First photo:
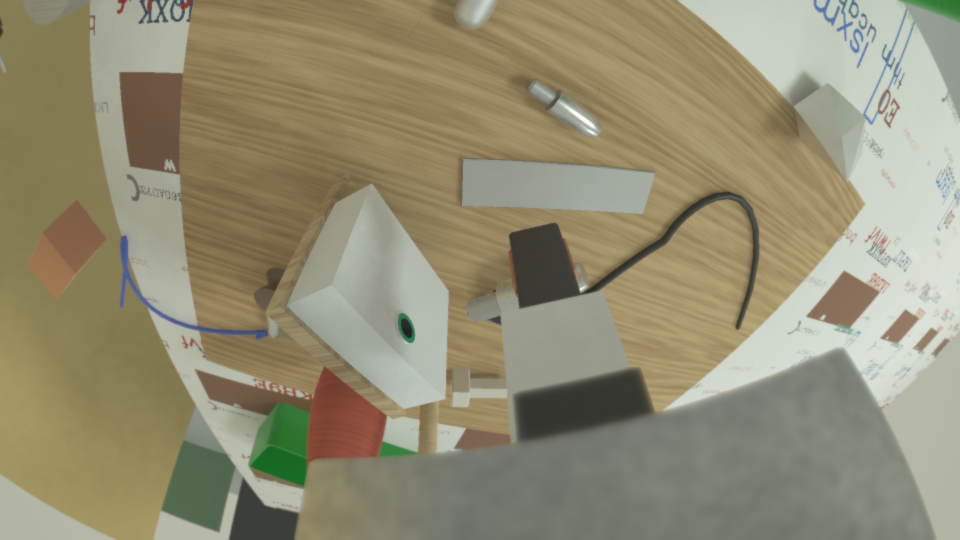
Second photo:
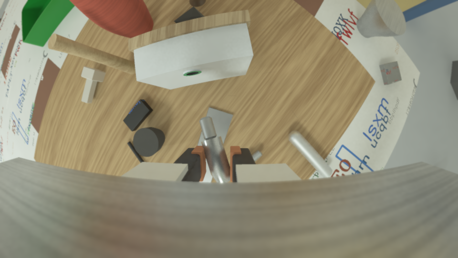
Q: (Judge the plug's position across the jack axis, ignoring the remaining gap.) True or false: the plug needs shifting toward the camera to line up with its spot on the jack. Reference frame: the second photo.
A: False
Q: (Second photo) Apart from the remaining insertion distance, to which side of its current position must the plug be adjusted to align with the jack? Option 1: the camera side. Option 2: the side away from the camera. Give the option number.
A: 2
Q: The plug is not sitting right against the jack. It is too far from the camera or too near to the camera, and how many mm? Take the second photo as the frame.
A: Too near to the camera, by 8.9 mm.
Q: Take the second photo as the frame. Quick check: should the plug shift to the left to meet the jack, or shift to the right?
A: It should shift to the left.
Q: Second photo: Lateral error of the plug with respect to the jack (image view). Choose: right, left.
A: Right
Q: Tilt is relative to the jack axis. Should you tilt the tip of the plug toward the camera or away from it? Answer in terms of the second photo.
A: toward
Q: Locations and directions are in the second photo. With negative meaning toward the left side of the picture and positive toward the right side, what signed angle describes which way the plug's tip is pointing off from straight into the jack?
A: -5°
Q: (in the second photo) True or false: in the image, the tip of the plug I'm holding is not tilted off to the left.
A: False
